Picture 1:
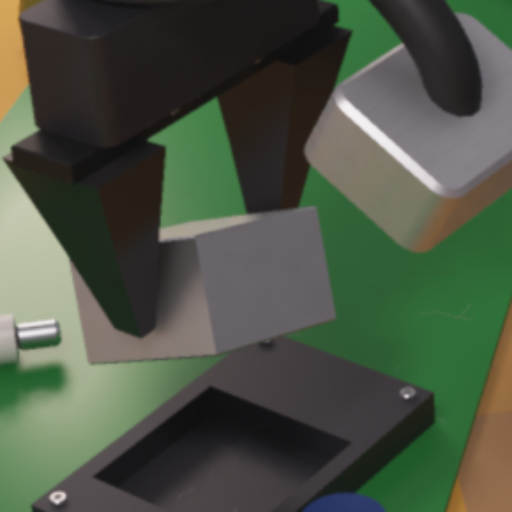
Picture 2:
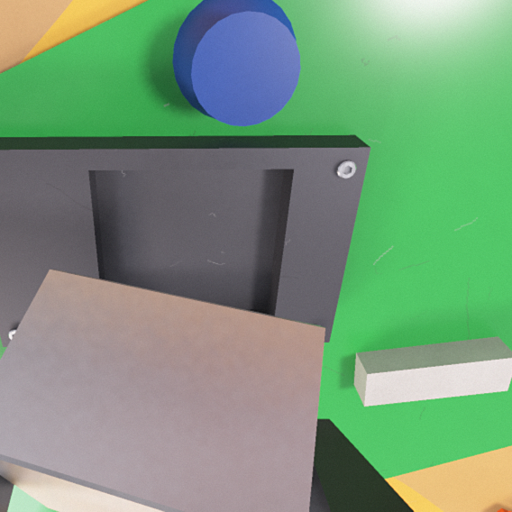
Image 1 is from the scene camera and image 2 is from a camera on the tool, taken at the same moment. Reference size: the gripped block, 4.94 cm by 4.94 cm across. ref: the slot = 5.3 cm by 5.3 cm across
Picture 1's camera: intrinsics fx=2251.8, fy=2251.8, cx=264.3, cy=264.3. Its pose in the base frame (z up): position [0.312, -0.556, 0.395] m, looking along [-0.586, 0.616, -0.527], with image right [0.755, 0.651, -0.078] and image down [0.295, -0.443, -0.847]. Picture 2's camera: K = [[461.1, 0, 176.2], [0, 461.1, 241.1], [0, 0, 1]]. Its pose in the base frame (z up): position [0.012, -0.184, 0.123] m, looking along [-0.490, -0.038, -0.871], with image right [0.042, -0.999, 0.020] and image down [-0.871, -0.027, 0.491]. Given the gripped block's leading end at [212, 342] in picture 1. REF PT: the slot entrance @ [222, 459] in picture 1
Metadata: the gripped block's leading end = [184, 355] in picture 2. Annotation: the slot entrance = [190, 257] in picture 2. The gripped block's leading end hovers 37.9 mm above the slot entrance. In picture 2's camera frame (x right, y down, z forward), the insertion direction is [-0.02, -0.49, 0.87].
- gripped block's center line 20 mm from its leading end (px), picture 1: [199, 272]
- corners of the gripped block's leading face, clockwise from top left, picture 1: [91, 365], [209, 330], [333, 320], [216, 356]
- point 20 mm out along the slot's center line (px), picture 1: [216, 402]
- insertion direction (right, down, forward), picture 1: [0.08, 0.85, 0.53]
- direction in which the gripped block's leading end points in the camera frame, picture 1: [0.18, 0.98, 0.08]
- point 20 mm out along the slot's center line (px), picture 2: [193, 299]
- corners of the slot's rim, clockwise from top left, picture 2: [88, 170], [294, 169], [273, 328], [104, 330]
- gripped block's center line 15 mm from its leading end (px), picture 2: [164, 425]
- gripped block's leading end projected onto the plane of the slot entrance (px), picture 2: [180, 262]
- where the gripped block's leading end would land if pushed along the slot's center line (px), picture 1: [224, 452]
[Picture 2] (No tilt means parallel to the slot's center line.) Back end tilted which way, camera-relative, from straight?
Away from the camera.
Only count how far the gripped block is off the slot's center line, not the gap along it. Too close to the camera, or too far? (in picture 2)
Too far.
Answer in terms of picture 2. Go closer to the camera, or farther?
Closer.
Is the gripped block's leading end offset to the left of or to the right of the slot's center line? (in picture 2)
left
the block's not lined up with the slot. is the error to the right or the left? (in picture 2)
to the left
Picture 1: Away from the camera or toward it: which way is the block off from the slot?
away
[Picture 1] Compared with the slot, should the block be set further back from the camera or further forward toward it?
Further forward
